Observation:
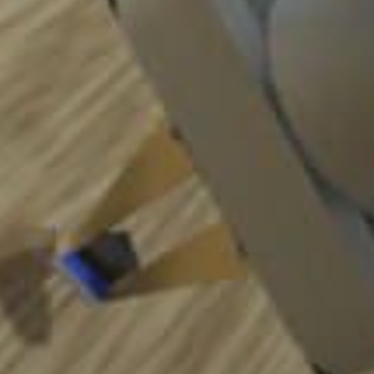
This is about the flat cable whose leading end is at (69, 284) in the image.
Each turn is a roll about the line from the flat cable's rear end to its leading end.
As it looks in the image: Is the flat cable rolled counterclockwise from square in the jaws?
Yes
